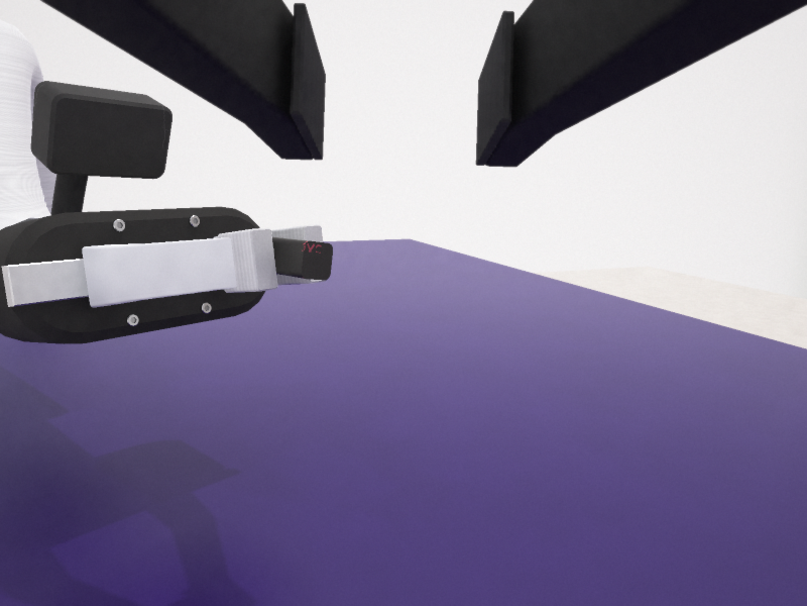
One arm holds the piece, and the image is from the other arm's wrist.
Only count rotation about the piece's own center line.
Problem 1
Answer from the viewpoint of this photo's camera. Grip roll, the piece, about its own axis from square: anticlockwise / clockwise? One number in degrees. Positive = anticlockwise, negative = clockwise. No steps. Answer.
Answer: -9
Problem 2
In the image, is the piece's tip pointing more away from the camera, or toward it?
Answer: toward
